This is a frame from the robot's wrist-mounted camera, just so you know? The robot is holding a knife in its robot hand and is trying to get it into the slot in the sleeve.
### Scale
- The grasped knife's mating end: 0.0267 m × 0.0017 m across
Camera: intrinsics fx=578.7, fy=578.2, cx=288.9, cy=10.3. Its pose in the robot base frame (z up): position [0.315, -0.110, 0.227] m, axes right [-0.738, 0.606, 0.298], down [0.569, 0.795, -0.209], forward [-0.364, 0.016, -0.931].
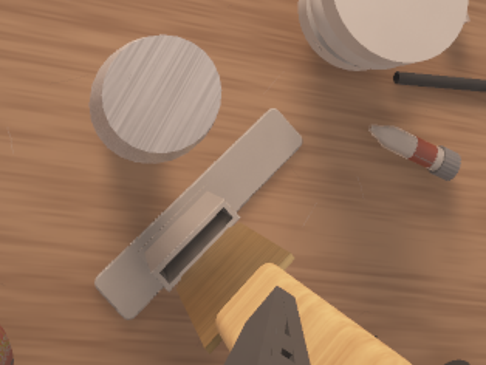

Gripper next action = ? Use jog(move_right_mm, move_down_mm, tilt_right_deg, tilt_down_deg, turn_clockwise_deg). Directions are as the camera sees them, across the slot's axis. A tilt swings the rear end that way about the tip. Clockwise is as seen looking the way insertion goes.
jog(0.0, 0.8, 0, 0, 0)

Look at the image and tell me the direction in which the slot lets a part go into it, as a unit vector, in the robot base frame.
[0.00, 0.00, -1.00]

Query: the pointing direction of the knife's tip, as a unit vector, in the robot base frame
[0.00, 0.00, -1.00]

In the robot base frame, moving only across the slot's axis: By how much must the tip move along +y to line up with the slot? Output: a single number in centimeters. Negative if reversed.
+0.06

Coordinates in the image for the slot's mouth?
(197, 244)

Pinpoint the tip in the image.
(206, 252)

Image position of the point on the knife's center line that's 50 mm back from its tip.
(240, 289)

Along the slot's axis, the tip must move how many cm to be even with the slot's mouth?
Hard to tell from nearly end-on: probably 0.90 to 3.20 cm. A look from the side would help.

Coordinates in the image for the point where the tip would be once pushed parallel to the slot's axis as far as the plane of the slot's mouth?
(197, 242)
